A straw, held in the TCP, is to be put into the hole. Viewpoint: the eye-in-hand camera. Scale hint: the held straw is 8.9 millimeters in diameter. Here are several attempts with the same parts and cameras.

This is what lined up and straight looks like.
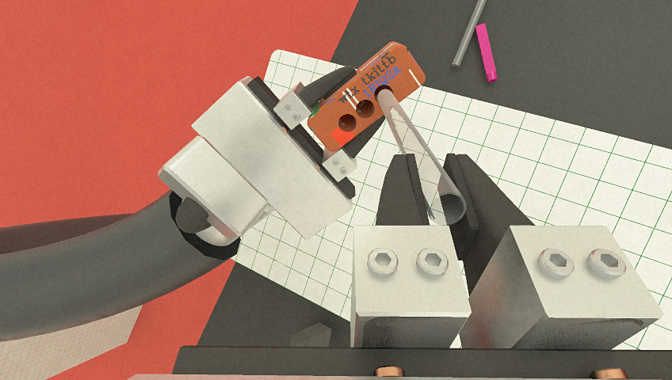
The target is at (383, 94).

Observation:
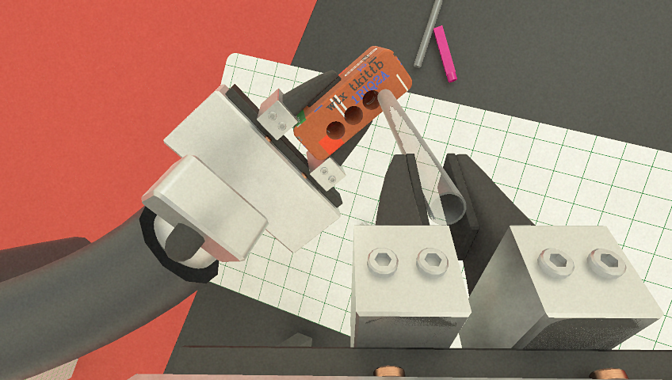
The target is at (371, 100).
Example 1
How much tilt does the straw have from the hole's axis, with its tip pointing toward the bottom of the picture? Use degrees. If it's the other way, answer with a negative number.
0
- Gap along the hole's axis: 3 mm

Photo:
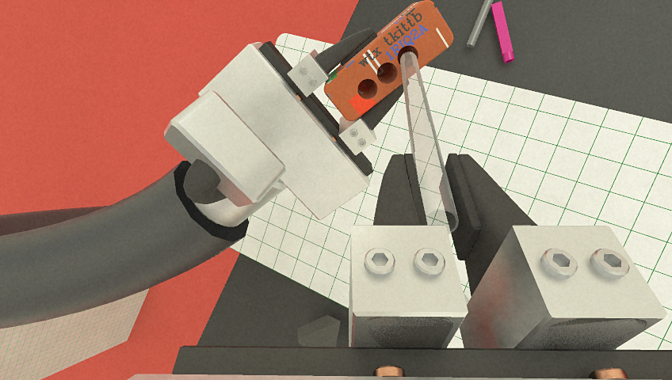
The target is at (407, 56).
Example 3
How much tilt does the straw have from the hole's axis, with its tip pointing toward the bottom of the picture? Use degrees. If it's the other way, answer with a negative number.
-11
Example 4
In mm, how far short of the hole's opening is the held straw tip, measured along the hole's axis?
Hard to tell from nearly end-on: about 0 to 12 mm. A side view would settle it.

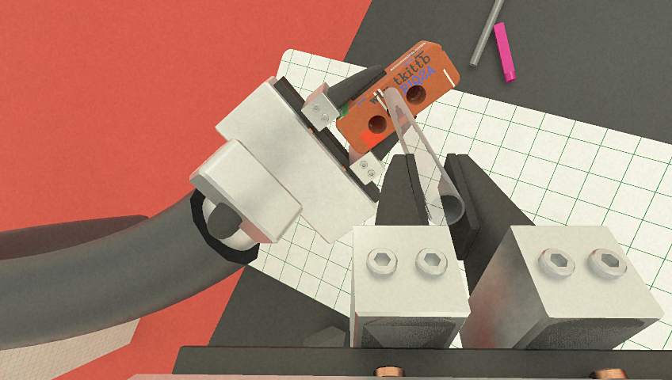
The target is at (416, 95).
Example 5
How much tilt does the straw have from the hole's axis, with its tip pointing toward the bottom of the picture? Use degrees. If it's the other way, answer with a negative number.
-1
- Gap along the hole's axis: 1 mm
